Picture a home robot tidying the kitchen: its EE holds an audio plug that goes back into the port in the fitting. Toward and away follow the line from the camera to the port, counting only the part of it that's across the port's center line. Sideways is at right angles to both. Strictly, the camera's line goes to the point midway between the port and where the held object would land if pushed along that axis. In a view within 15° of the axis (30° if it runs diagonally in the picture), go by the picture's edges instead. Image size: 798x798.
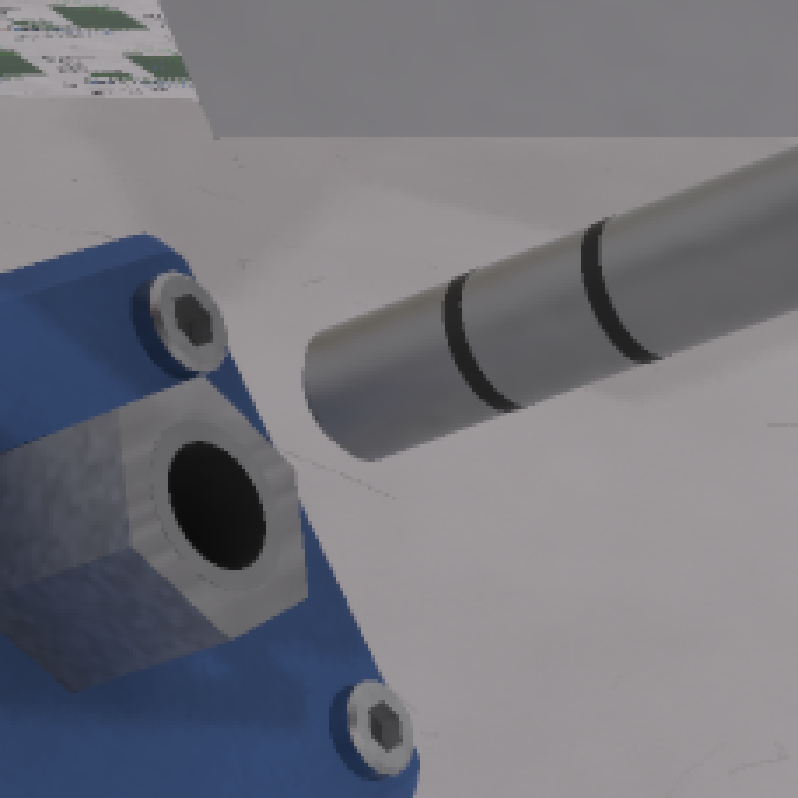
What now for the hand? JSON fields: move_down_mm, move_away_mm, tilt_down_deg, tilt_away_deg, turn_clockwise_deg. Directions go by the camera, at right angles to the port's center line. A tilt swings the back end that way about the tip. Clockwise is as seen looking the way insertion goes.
{"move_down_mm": 2.7, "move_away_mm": 2.3, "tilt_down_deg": 0, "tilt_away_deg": 0, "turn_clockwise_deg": 0}
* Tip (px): [336, 400]
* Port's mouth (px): [217, 506]
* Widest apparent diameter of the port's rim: 137 px
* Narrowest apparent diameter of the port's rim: 85 px
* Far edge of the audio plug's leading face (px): [362, 391]
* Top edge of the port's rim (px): [188, 443]
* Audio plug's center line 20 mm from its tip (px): [690, 268]
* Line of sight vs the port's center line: 51.0°
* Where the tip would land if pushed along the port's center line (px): [165, 464]
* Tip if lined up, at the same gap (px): [385, 445]
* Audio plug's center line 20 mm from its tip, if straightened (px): [690, 268]
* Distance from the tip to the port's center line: 4 mm
